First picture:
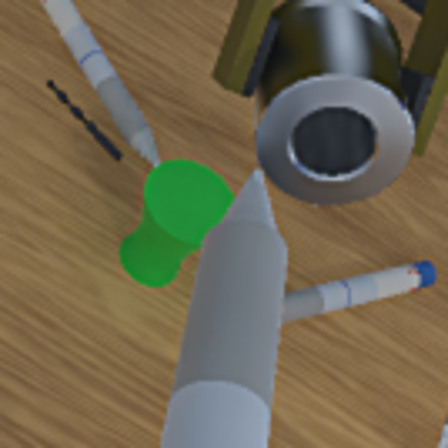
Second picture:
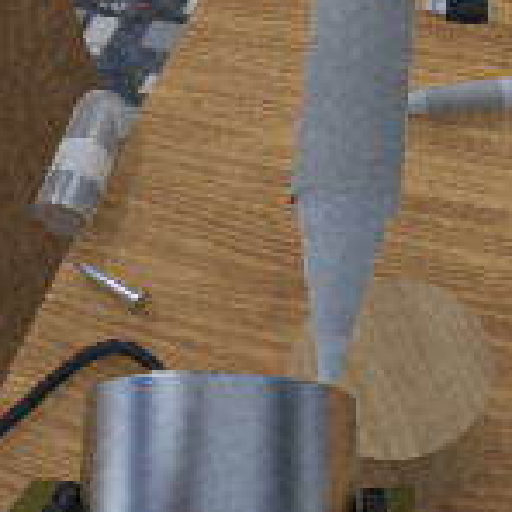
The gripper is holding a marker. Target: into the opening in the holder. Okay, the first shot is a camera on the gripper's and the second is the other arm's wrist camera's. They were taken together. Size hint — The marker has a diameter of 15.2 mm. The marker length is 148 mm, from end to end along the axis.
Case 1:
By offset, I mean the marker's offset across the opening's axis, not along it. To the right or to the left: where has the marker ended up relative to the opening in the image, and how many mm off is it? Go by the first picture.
To the left, 15 mm
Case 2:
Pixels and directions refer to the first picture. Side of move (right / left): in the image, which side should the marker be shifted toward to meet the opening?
Right
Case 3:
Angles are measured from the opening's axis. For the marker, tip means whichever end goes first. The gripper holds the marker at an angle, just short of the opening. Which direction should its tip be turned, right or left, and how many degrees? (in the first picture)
Left, 5 degrees
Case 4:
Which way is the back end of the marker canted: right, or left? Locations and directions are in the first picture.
It's canted left.
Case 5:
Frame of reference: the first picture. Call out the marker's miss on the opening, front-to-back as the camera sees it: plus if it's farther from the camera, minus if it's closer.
+3 mm
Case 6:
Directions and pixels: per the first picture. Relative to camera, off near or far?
Far
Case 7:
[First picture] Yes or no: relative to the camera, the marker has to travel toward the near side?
Yes
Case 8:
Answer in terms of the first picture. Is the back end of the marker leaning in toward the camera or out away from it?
toward
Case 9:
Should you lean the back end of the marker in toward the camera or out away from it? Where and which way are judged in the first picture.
away
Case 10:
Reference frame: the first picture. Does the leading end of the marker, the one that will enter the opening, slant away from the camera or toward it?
away
